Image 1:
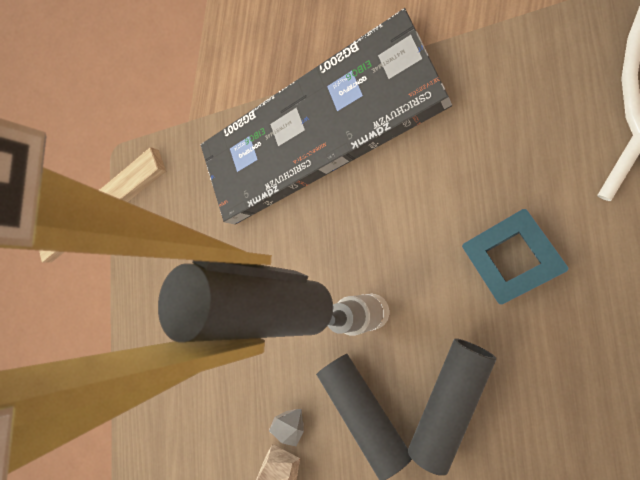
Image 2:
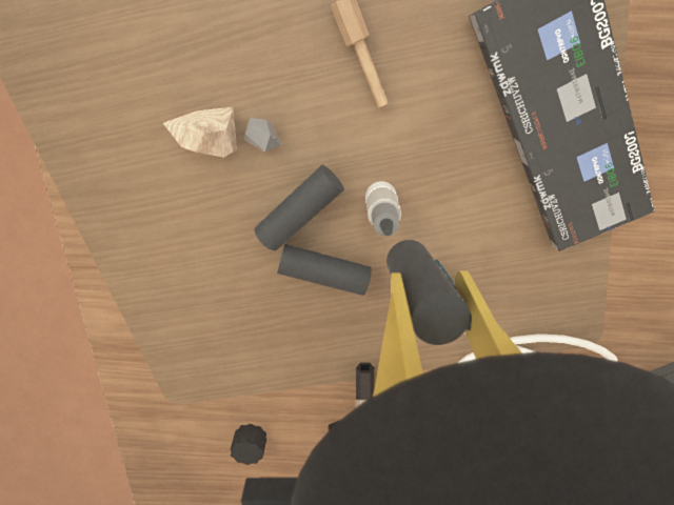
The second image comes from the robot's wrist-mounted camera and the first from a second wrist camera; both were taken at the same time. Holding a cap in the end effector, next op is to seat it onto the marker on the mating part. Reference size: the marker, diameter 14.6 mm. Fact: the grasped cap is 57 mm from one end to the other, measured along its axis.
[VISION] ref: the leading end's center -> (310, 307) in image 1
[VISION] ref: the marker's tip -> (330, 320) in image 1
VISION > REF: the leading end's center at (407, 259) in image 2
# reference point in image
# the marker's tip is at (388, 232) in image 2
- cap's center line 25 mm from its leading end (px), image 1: (265, 305)
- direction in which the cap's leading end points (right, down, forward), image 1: [0.54, 0.16, 0.83]
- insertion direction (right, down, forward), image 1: [0.44, 0.09, 0.89]
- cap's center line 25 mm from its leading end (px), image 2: (419, 281)
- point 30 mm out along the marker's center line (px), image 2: (393, 259)
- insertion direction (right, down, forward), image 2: [0.02, -0.45, 0.89]
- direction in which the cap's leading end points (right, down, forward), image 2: [-0.04, -0.33, 0.94]
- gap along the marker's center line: 0.0248 m
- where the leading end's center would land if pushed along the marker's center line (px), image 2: (401, 237)
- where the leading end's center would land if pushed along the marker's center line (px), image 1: (338, 304)
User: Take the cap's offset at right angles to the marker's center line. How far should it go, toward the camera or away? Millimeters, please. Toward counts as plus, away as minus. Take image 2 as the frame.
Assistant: +4.4 mm
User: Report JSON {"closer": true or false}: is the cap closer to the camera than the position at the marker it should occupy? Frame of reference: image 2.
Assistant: {"closer": false}
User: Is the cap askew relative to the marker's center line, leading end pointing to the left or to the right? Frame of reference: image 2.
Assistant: left
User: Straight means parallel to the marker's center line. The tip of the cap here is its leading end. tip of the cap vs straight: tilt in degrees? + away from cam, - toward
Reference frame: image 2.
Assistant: +6°
